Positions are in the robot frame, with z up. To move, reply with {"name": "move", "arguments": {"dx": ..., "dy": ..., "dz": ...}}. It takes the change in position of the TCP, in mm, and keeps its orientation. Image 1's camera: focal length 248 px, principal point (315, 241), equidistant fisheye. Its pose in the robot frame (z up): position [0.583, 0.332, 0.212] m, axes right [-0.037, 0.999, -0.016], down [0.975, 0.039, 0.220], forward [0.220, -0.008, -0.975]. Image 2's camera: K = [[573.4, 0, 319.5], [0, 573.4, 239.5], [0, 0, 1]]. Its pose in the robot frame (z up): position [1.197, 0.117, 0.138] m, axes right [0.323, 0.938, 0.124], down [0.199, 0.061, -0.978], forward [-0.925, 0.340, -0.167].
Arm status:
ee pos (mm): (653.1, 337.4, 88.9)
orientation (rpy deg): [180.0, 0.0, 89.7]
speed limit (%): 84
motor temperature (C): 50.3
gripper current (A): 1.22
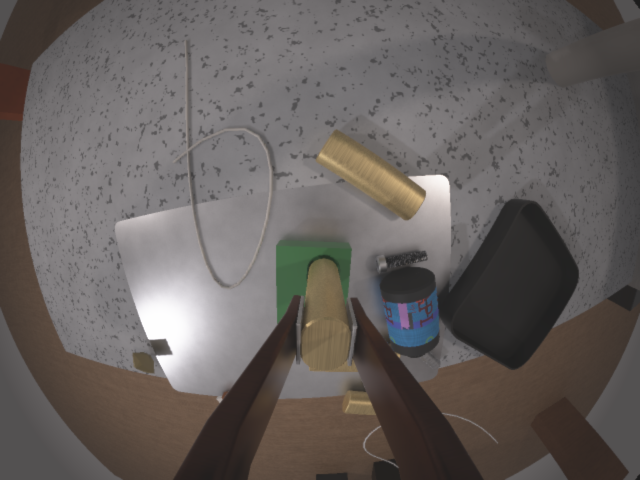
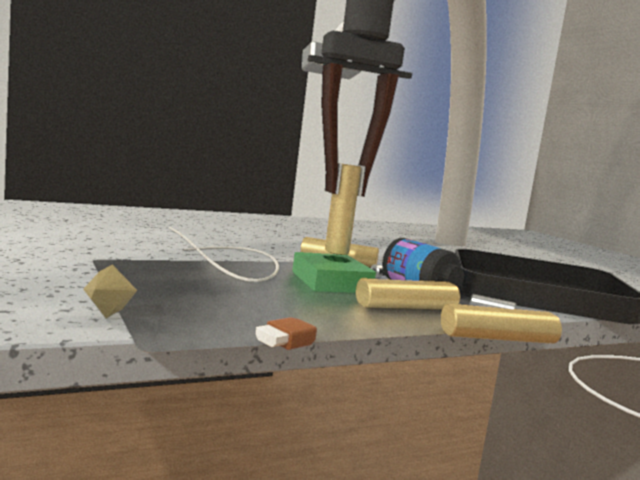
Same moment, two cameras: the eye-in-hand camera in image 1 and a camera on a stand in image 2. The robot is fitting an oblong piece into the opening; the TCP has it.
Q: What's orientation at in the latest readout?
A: [180.0, 0.0, 89.7]
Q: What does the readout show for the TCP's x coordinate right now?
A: 653.1 mm
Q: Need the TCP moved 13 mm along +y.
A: {"name": "move", "arguments": {"dx": 0.0, "dy": 13.0, "dz": 0.0}}
